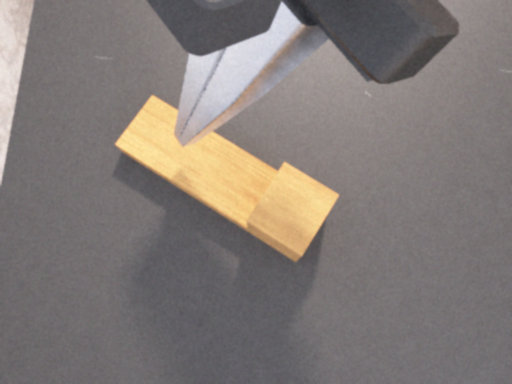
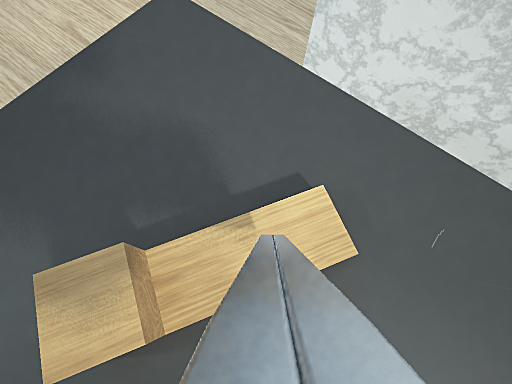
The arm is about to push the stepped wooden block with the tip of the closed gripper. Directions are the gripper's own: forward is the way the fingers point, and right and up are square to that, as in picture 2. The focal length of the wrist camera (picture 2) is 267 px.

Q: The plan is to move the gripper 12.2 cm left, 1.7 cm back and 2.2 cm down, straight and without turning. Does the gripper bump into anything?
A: Yes.
